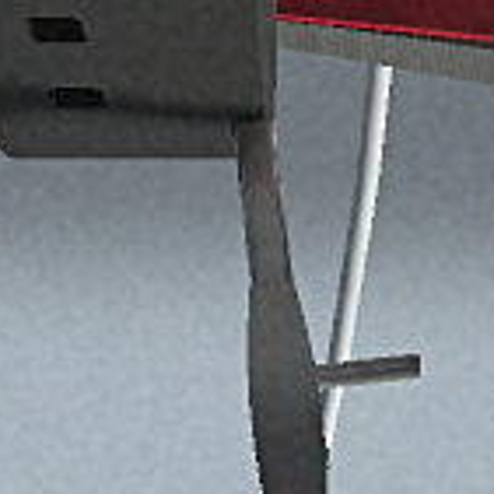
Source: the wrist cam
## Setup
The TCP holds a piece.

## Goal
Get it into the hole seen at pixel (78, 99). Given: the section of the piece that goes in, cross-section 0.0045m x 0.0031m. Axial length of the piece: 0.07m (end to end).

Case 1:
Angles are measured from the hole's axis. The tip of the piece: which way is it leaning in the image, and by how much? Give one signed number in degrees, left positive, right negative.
7°
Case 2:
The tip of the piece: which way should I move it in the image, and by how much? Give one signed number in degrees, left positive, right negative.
-7°
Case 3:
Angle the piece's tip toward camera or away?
away
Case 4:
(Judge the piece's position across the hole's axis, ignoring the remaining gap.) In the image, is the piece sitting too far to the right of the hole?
Yes
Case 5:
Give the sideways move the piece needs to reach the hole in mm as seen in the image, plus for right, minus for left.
-13 mm
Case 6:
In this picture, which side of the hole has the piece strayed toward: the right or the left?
It has strayed toward the right.
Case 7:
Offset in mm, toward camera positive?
-4 mm
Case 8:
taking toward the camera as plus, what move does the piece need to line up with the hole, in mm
+4 mm
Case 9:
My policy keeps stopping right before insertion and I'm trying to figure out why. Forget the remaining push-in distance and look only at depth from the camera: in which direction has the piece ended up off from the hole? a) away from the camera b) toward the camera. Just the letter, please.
a
